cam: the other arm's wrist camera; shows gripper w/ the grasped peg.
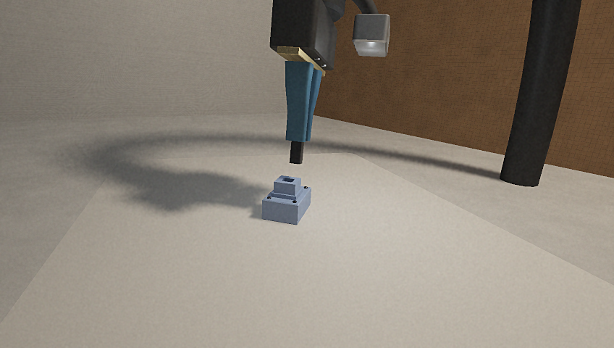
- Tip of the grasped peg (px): [295, 163]
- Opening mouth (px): [287, 179]
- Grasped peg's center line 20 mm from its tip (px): [297, 144]
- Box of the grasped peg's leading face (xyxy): [288, 161, 302, 164]
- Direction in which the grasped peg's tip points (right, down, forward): [-0.10, 0.98, 0.18]
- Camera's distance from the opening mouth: 33.0 cm
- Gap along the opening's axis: 18 mm
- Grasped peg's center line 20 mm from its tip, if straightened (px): [296, 144]
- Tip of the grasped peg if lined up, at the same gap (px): [288, 163]
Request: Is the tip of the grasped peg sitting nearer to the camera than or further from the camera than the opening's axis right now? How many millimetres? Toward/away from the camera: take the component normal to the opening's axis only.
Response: Unclear from this view: somewhere between 0 mm and 15 mm further. A closer look or another angle would help.
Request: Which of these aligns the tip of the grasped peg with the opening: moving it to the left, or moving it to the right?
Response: Left
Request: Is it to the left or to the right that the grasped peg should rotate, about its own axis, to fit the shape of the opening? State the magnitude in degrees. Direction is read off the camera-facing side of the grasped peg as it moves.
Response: Hard to tell from this view: probably between 36.0° left and 7.0° right. I'd look again from closer, or from another side.
